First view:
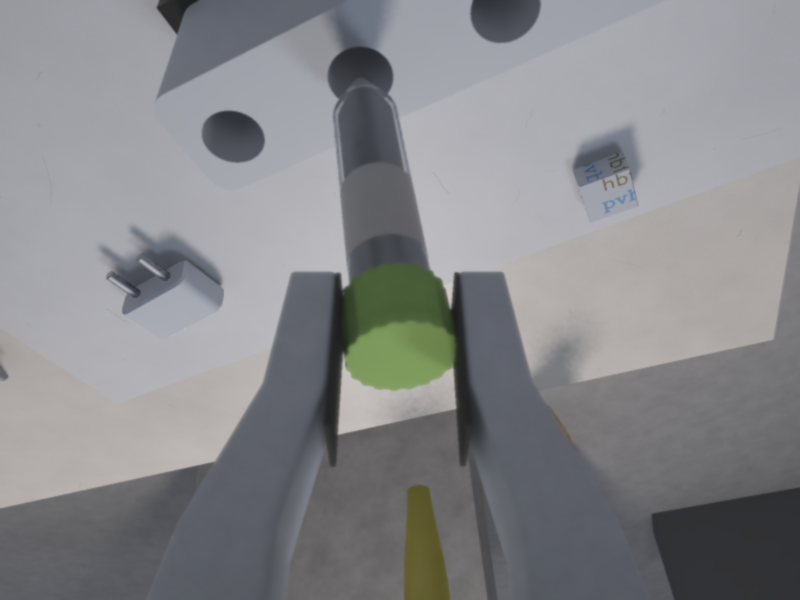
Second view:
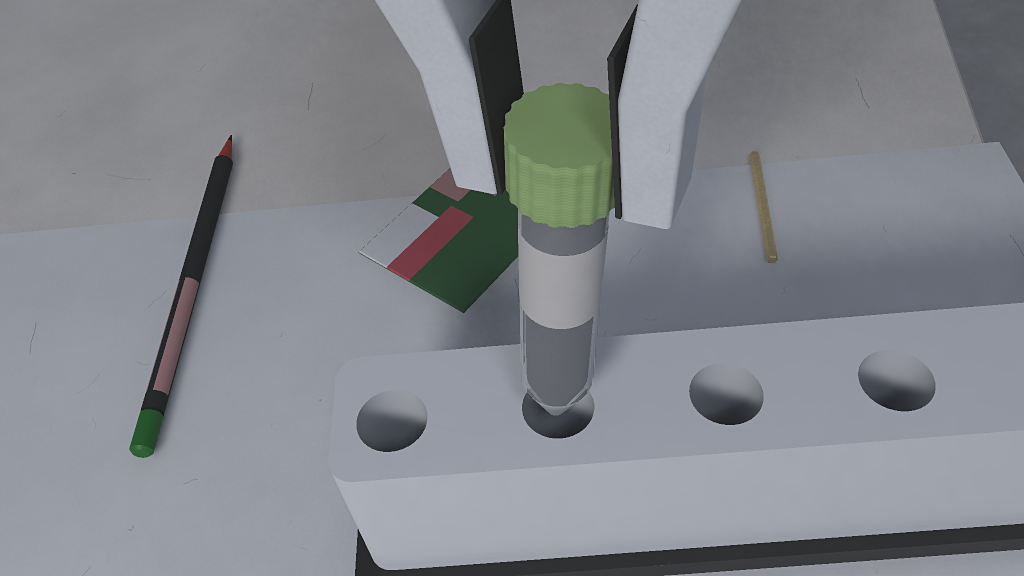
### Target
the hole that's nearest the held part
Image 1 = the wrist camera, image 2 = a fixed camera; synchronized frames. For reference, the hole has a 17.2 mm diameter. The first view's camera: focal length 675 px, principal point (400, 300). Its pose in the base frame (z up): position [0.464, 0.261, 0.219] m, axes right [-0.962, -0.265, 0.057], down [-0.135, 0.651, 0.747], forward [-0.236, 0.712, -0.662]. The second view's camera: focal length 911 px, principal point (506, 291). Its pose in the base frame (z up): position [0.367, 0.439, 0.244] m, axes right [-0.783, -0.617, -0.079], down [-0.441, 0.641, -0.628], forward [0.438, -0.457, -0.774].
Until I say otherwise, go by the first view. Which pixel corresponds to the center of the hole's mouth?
(360, 77)

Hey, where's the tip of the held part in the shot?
(360, 84)

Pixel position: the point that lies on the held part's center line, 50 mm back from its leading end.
(379, 211)

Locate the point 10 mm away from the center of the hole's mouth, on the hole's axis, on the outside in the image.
(361, 98)

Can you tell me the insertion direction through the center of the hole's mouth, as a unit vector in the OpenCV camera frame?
[-0.06, -0.75, 0.66]

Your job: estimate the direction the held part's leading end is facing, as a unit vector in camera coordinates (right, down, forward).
[-0.12, -0.75, 0.66]

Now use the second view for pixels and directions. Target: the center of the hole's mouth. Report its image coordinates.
(558, 406)

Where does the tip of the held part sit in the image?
(555, 408)

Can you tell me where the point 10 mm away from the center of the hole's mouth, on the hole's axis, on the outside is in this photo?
(556, 383)

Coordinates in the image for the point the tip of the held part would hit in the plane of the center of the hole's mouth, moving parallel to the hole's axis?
(555, 410)

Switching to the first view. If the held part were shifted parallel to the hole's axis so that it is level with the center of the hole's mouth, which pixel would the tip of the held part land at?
(360, 82)

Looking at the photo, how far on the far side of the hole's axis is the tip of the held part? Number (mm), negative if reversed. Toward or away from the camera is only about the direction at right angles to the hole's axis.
1.2

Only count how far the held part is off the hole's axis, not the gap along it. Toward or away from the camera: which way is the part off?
Away from the camera

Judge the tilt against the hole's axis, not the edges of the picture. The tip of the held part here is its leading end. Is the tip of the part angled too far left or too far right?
Too far left

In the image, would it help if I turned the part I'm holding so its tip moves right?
Yes
